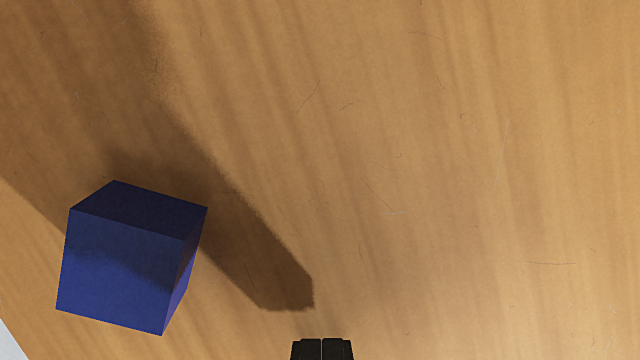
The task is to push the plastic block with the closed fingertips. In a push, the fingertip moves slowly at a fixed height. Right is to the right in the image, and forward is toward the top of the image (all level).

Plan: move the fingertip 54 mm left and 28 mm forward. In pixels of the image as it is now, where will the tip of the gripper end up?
(158, 285)

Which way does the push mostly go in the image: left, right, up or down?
left

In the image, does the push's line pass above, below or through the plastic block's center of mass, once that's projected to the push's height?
Below it

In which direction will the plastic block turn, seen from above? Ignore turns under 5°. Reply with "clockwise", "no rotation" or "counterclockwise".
clockwise
